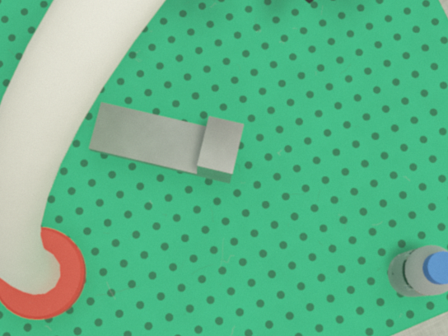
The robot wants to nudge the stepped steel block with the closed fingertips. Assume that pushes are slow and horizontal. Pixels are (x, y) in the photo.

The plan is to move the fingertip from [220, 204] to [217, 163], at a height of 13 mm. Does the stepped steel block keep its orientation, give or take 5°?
No
